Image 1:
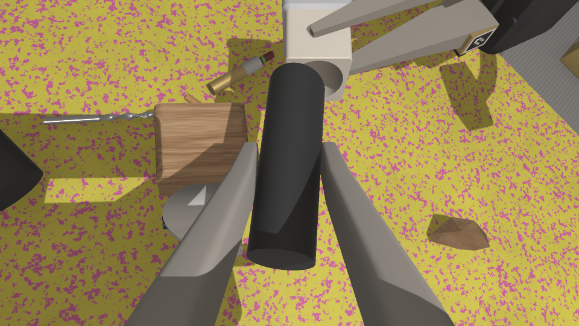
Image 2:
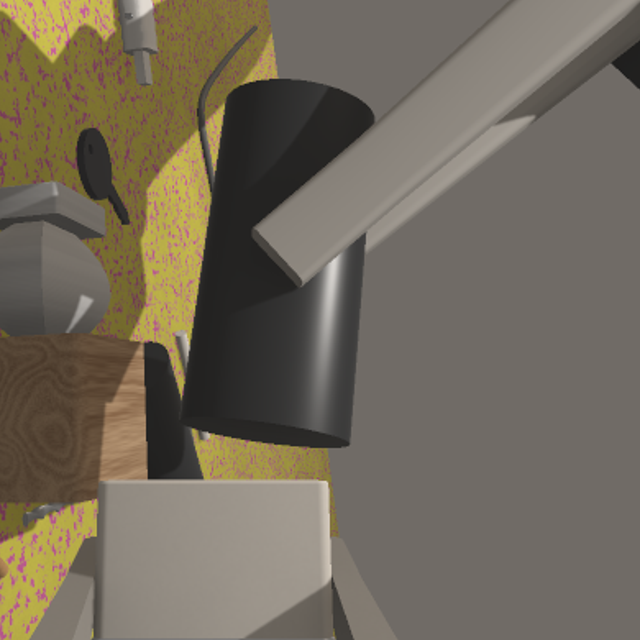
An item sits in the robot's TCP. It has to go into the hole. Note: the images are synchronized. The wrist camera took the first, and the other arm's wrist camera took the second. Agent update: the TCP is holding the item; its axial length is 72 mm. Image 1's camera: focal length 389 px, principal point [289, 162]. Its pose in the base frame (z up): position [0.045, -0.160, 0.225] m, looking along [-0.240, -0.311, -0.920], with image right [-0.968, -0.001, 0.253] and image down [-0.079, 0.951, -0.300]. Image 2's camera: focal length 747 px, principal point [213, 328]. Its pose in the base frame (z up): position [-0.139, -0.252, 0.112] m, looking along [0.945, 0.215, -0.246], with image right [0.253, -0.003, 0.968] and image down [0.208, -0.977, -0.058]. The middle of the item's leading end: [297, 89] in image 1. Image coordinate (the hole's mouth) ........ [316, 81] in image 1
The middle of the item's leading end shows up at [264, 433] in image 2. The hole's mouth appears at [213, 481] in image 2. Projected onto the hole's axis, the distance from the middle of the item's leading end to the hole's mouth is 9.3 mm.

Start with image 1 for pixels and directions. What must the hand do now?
Tilt the item's rear end 4° to the right and 8° further from the camera, pivoting on its tip. Twist it 7° clockwise, as seen from its rear end. Move the item 8 mm to the right and 10 mm further from the camera. Then slide it straight in.

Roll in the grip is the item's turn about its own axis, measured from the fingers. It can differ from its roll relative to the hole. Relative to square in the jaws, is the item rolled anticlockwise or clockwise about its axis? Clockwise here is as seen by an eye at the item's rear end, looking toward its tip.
anticlockwise
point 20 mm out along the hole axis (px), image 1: [317, 122]
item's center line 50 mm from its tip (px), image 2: [290, 202]
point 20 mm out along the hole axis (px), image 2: [213, 371]
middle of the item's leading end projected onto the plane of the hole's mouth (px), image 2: [265, 482]
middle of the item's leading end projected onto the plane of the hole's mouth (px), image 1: [297, 69]

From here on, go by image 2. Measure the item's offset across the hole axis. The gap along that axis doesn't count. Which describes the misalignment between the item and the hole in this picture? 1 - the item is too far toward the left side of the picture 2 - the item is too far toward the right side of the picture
2

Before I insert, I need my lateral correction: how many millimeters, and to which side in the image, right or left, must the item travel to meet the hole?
10 mm, left
